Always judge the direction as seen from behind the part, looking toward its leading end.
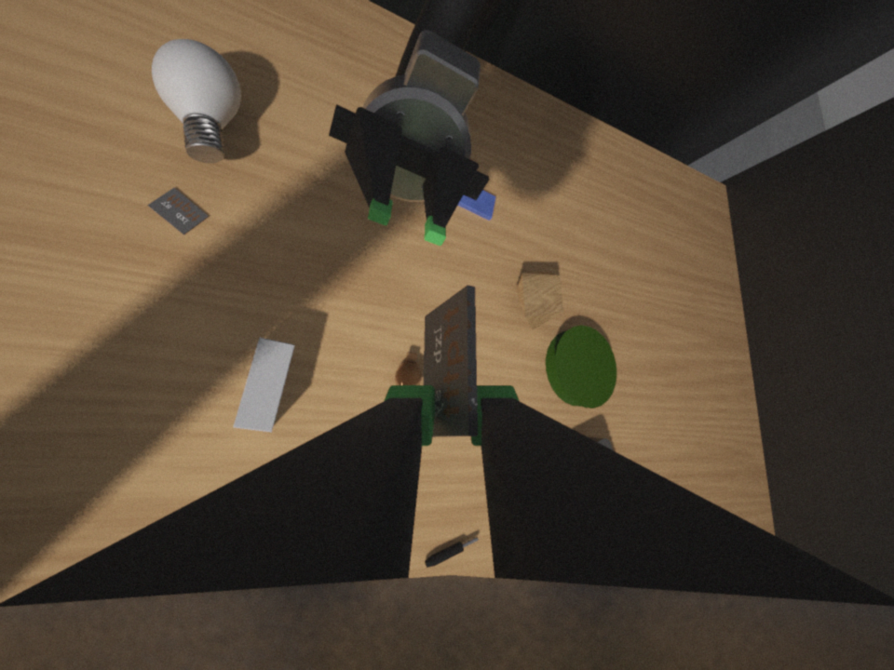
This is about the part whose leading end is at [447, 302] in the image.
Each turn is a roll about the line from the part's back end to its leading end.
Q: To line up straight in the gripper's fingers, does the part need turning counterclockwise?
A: Yes

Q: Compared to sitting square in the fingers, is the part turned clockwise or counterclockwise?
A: Clockwise
